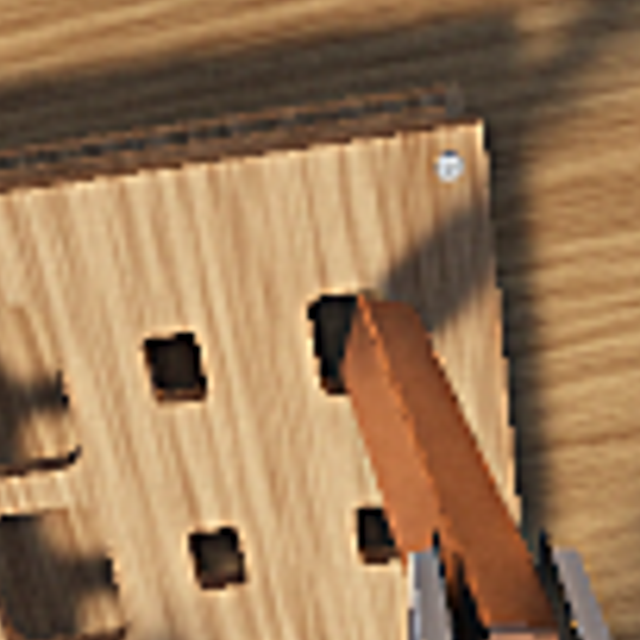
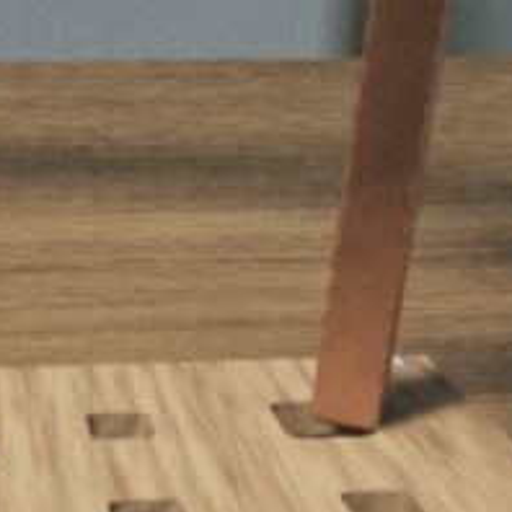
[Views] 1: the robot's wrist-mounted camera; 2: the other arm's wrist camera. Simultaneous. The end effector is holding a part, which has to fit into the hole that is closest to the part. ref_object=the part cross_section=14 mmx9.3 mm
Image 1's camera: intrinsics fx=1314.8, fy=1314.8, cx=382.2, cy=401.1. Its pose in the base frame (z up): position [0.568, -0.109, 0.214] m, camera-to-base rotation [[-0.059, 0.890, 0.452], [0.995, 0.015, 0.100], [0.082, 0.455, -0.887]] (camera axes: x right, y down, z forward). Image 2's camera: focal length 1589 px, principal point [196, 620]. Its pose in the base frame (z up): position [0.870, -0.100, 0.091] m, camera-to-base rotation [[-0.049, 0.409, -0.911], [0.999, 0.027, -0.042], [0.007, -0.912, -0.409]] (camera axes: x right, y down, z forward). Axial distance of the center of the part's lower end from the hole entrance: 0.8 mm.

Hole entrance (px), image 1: [353, 343]
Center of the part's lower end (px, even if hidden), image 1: [377, 338]
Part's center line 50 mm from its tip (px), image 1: [447, 520]
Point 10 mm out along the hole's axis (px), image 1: [357, 370]
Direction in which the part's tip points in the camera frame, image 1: [-0.18, -0.50, 0.85]
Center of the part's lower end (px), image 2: [347, 411]
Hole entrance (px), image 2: [321, 418]
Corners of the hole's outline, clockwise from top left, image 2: [266, 402], [352, 399], [380, 435], [288, 439]
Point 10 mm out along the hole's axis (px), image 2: [324, 348]
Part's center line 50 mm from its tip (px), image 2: [407, 38]
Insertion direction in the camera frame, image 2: [-0.01, 0.91, 0.41]
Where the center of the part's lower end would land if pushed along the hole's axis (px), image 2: [347, 416]
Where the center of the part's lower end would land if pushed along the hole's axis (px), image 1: [376, 336]
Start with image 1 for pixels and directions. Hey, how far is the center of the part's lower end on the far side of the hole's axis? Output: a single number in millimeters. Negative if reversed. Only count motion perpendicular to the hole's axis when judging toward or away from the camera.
0
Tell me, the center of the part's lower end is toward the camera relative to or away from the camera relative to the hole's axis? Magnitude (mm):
0 mm
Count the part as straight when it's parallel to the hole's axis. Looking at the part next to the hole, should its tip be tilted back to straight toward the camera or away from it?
Its tip should be tilted back away from the camera.
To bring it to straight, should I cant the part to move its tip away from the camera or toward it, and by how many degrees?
Tip away from the camera, 4°
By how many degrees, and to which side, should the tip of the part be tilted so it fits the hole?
5° to the right
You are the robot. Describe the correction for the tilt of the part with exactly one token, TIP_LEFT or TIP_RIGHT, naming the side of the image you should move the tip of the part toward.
TIP_RIGHT
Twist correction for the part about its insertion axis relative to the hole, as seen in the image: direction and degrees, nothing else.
counterclockwise 20°
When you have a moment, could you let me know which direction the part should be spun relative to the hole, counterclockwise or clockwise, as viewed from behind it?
Counterclockwise
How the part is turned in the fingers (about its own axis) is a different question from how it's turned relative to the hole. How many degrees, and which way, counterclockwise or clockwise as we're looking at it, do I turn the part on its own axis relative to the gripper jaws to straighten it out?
12 degrees counterclockwise
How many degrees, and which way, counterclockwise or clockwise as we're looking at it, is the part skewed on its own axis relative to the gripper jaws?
12 degrees clockwise
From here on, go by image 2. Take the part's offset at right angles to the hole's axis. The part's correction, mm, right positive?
-4 mm
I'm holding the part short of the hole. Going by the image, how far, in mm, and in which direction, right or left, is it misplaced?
4 mm, right
